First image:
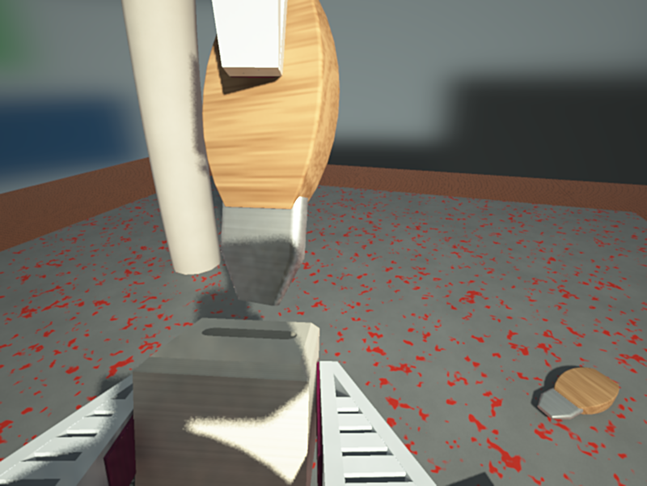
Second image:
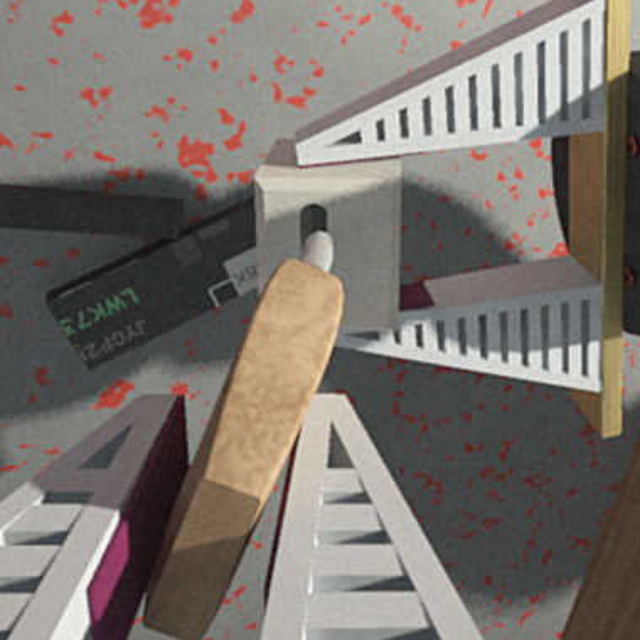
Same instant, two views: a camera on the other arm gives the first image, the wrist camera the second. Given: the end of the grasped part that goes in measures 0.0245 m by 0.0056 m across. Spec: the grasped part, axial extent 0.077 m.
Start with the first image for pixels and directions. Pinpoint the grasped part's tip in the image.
[258, 301]

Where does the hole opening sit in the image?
[249, 333]

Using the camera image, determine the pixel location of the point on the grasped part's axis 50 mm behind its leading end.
[268, 105]

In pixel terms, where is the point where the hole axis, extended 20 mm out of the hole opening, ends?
[250, 257]

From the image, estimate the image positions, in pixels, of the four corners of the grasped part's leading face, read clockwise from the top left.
[236, 299], [242, 297], [281, 304], [275, 306]

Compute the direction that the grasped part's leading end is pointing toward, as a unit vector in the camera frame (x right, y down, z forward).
[-0.06, 1.00, 0.04]

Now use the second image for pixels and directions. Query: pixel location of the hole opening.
[314, 256]

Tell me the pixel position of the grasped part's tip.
[312, 263]

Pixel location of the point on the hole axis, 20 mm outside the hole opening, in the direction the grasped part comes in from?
[304, 299]

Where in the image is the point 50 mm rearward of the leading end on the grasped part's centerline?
[259, 405]

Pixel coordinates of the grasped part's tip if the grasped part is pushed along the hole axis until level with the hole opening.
[316, 246]

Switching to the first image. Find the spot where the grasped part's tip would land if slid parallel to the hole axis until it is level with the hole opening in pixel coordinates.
[258, 334]

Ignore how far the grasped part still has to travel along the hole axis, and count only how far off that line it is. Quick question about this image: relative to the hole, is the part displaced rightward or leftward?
It's displaced rightward.

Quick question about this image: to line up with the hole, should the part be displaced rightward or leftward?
It should be displaced leftward.

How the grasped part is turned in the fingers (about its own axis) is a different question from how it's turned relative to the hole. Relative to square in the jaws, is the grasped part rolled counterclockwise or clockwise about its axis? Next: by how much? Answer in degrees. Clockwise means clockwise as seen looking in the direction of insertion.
clockwise, 21.6°

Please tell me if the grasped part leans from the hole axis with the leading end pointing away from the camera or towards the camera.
towards

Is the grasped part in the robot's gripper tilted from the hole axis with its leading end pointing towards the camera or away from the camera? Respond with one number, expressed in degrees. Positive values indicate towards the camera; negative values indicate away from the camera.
2.0

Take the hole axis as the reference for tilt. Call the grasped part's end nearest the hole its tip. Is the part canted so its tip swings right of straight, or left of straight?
Left

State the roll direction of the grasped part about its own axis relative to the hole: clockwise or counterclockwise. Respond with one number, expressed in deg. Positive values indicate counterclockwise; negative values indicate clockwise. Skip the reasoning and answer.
-21.5
